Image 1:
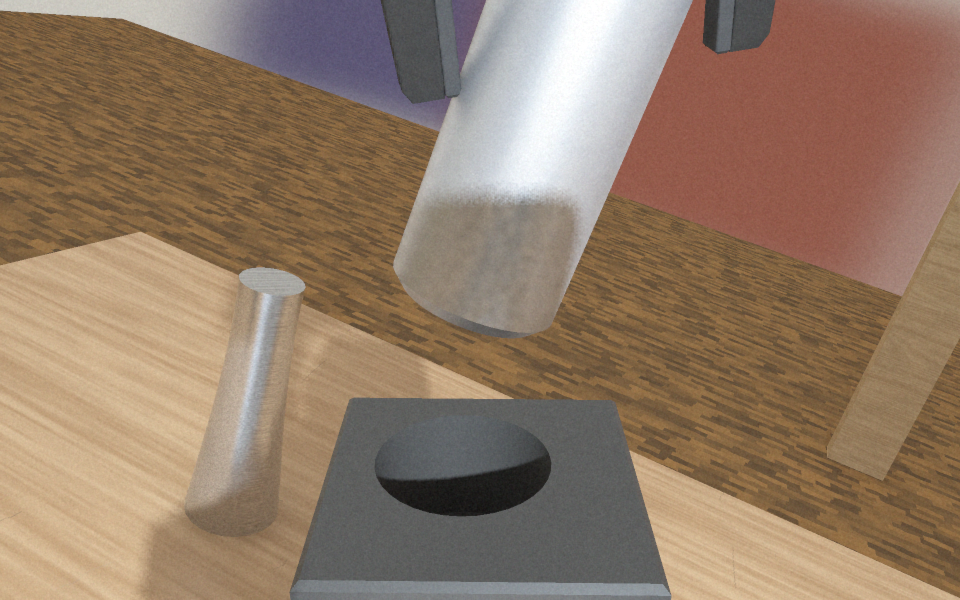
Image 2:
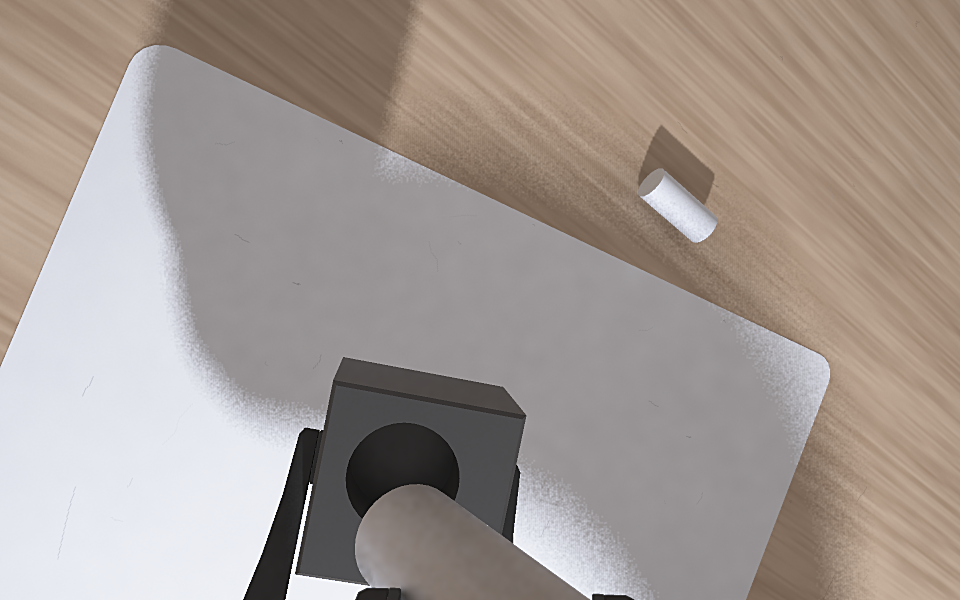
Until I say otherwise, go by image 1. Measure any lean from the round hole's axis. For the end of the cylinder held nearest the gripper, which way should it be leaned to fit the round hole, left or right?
left
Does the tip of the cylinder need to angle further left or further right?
Further right
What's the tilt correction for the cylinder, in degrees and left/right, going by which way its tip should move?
20° right
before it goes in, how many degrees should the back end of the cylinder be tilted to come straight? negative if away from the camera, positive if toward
+2°
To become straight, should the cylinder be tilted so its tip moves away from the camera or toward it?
It should be tilted so its tip moves away from the camera.
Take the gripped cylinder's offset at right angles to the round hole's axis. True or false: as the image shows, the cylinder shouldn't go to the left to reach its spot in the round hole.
False
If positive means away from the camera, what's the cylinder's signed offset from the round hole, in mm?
-3.9 mm
